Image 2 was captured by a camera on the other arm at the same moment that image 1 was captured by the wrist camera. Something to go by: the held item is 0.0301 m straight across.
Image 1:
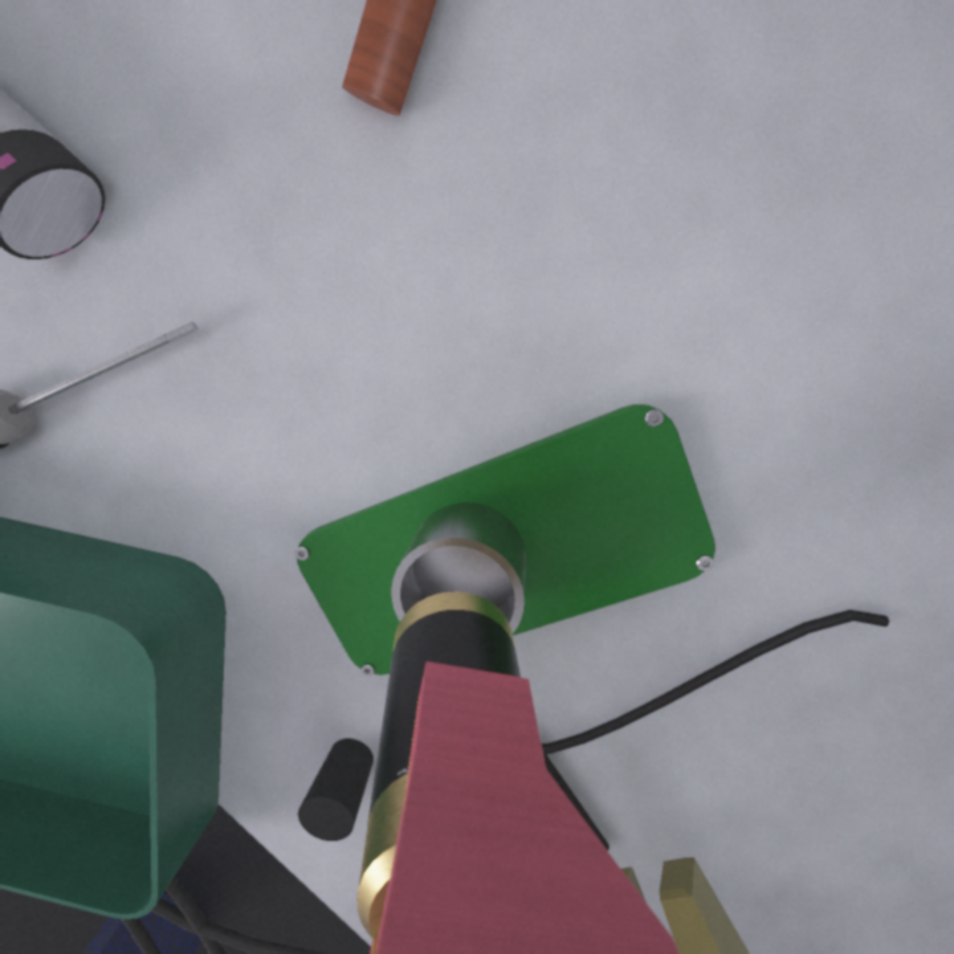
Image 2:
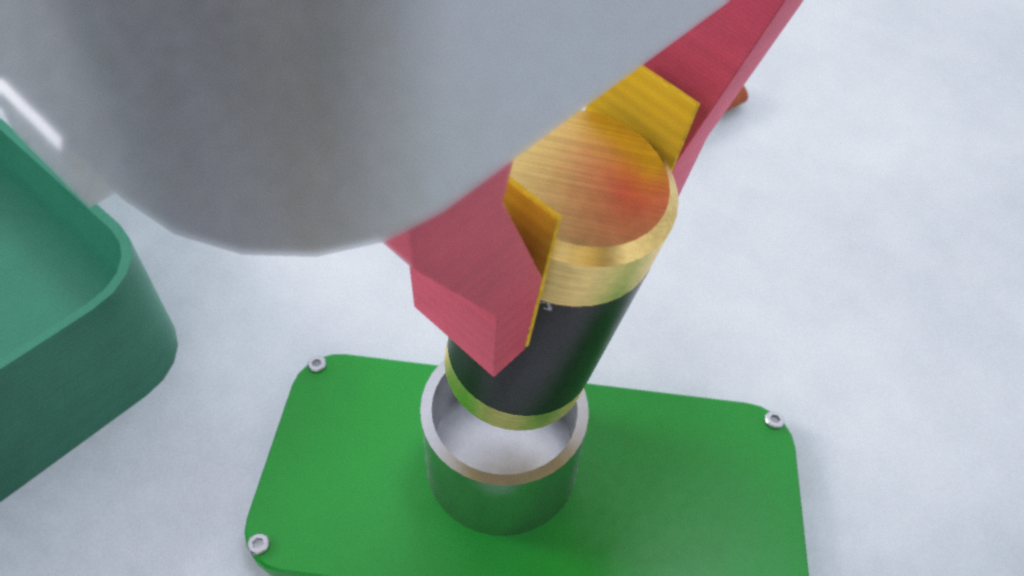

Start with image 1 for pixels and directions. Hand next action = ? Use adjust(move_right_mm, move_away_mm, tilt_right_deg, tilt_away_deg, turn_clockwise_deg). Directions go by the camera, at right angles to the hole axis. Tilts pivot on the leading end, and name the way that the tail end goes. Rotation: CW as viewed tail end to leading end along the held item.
adjust(-1.9, 0.1, -10, 1, 0)
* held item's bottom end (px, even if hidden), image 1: [453, 638]
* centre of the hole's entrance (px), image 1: [457, 599]
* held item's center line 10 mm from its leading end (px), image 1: [454, 664]
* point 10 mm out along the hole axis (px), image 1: [451, 618]
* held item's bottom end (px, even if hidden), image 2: [513, 367]
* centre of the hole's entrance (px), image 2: [504, 407]
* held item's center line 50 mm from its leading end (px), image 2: [563, 231]
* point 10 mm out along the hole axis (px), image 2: [505, 384]
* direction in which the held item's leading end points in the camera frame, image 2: [-0.16, 0.53, 0.84]
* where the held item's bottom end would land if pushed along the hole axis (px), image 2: [511, 411]
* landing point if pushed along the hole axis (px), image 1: [463, 600]
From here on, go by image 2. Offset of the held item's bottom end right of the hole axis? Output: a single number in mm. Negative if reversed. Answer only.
+1.5
